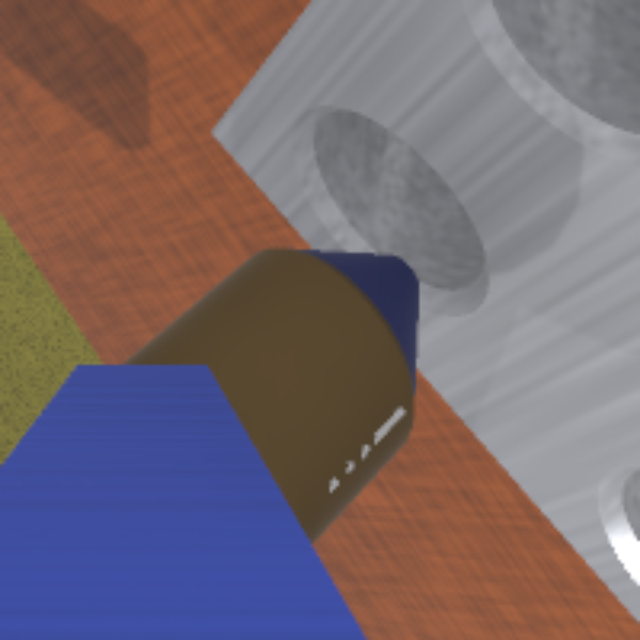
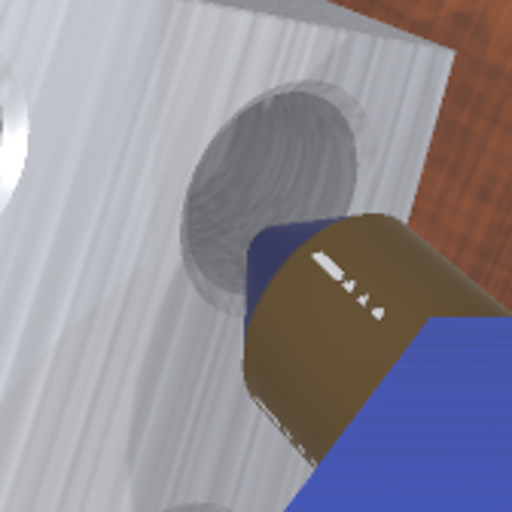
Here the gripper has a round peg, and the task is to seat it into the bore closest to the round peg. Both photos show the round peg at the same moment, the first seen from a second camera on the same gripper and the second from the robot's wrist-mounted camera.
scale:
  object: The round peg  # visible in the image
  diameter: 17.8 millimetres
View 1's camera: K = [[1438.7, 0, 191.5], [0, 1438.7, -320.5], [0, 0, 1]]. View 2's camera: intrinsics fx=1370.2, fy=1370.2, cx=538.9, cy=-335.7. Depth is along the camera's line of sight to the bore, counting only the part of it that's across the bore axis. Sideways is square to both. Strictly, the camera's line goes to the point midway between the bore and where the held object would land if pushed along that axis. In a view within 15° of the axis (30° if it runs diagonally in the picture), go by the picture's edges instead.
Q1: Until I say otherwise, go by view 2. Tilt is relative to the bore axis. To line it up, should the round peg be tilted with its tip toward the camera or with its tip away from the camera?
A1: Tilt it 7° with its tip away from the camera.
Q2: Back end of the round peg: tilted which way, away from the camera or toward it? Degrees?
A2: Away from the camera, 7°
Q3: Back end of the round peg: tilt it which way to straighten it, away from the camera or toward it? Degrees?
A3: Toward the camera, 7°
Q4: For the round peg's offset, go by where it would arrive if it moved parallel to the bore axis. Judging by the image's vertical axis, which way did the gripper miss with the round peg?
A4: Down
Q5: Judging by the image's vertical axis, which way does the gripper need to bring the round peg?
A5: Up
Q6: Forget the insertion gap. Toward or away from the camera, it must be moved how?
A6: Away from the camera
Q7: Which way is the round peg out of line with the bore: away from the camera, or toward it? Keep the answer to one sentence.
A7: It is out of line toward the camera.
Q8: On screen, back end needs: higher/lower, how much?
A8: Higher, 8°
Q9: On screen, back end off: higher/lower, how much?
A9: Lower, 8°
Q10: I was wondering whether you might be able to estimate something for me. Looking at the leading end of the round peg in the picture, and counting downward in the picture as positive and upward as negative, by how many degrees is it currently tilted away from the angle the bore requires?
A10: -8°
